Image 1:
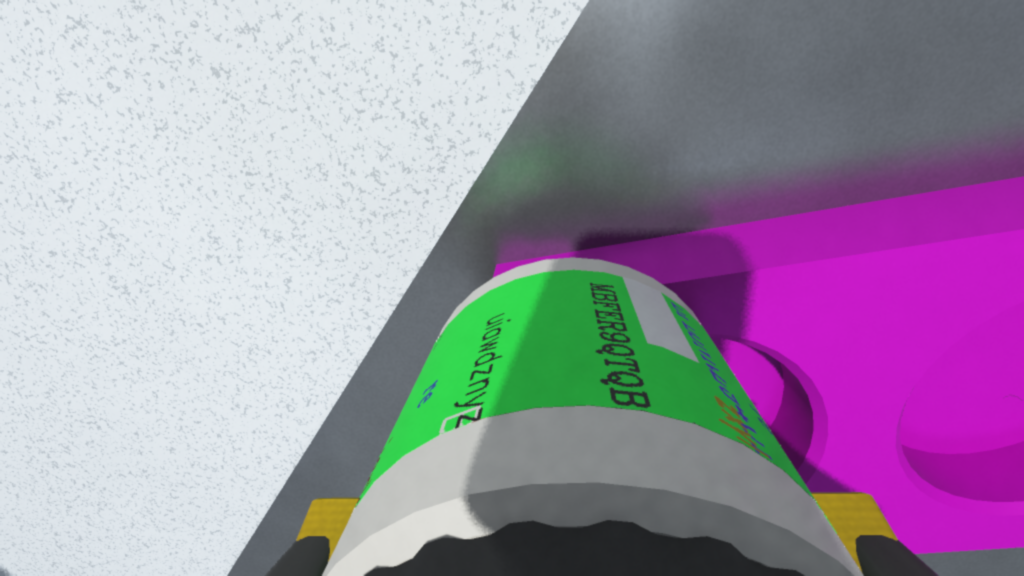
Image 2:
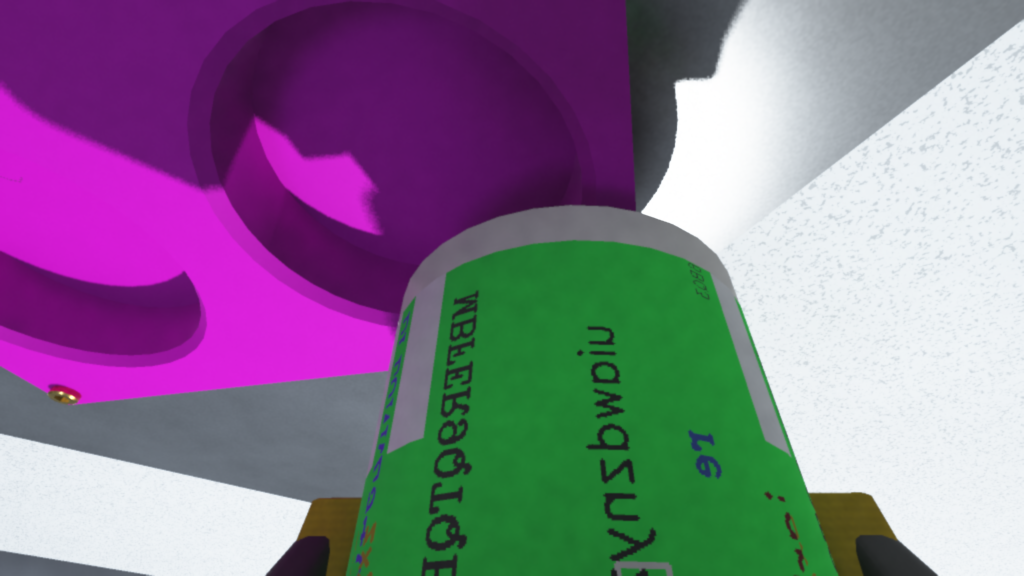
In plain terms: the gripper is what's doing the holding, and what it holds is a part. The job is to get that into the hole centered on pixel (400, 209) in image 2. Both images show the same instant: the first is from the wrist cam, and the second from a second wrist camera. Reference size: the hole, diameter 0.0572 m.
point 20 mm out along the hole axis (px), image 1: (708, 528)
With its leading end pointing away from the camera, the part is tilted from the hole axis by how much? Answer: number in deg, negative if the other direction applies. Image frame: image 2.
-4
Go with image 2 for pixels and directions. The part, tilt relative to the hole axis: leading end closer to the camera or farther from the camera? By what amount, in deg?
closer, 4°
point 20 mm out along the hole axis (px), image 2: (370, 303)
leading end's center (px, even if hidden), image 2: (563, 318)
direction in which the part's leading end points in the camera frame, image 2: [0.02, -0.77, 0.63]
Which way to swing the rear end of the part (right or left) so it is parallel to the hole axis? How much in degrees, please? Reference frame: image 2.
left, 1°
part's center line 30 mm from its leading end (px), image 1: (575, 506)
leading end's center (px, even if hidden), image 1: (569, 387)
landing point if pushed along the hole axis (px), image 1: (568, 371)
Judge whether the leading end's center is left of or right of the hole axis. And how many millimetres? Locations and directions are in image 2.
right, 28.9 mm
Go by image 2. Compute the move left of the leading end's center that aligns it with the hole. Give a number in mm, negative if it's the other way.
28.9
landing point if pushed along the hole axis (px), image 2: (561, 296)
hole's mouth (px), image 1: (682, 449)
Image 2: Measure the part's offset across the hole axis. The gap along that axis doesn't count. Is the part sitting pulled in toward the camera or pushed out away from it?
Pushed out away from the camera, 16.4 mm.
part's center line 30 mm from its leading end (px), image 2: (574, 494)
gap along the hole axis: 5.2 mm
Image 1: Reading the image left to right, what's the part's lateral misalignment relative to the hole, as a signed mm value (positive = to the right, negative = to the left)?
-20.2 mm
